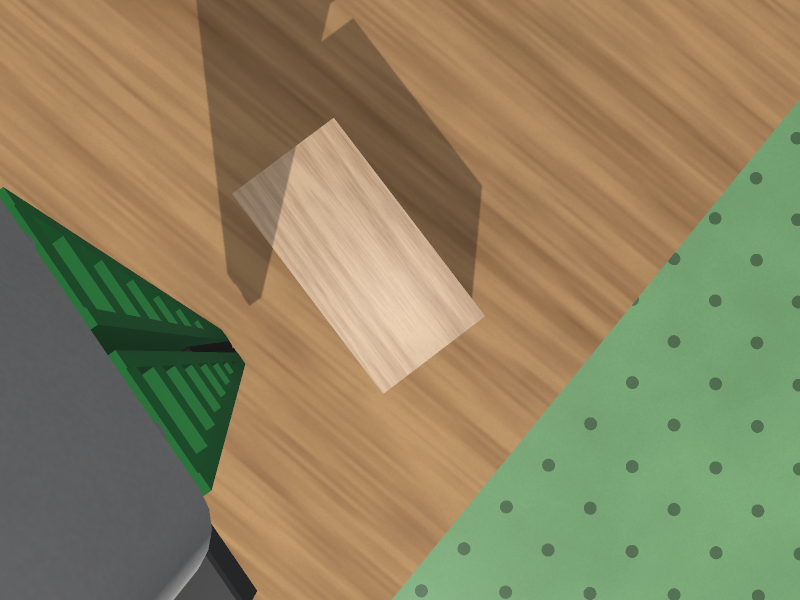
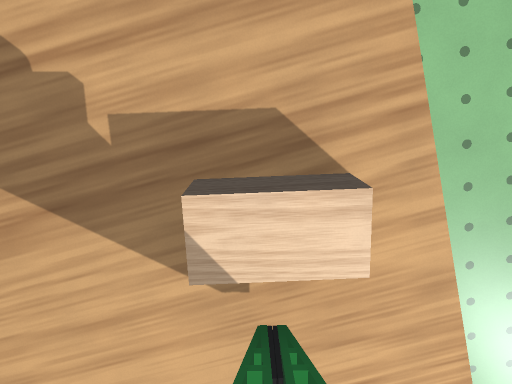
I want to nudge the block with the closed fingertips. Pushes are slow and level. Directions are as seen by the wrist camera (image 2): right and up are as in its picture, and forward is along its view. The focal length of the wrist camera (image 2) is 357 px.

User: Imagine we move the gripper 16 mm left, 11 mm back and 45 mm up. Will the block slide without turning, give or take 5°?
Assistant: No.
